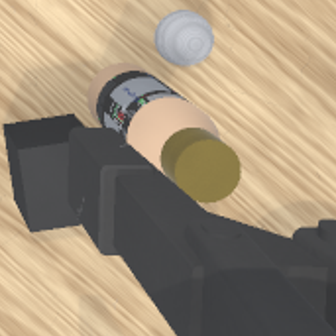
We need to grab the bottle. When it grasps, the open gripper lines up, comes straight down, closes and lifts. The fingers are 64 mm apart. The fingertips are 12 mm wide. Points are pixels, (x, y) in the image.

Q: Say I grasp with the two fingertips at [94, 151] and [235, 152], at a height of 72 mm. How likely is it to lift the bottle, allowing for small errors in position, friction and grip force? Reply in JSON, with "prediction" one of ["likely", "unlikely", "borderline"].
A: {"prediction": "likely"}
